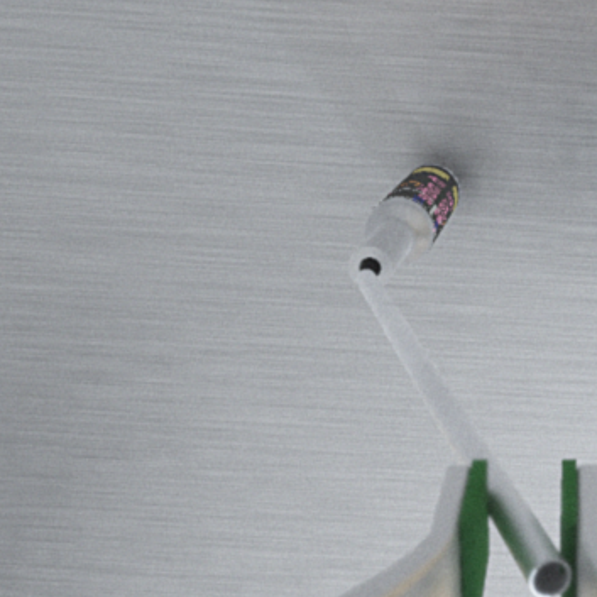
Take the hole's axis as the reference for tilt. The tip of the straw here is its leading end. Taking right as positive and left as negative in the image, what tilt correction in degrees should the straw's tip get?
20°

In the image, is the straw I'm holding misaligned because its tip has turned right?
No

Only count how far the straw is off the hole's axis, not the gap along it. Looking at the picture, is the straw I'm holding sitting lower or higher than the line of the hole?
lower
